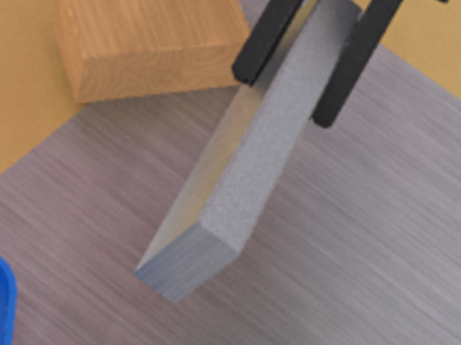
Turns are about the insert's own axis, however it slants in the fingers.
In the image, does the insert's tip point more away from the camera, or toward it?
toward

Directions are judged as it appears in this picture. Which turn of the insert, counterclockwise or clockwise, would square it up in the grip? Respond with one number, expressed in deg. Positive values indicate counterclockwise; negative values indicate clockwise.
+19

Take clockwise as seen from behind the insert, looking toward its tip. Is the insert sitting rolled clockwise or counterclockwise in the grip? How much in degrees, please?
19 degrees counterclockwise

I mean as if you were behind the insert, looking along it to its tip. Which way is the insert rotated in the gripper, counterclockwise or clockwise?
counterclockwise

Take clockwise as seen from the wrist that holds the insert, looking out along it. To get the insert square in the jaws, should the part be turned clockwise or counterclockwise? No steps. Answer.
clockwise
